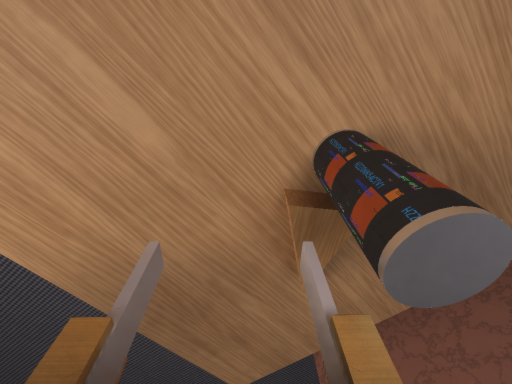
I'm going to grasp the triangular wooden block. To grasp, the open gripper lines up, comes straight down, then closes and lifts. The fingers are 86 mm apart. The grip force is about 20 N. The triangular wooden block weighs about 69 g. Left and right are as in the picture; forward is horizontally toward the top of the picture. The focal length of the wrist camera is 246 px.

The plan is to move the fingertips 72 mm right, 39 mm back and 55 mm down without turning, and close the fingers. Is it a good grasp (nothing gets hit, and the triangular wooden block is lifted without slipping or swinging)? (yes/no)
no

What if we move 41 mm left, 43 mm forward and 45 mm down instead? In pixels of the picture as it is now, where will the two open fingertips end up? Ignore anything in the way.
[112, 162] and [236, 163]

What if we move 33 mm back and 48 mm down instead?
[186, 245] and [287, 245]
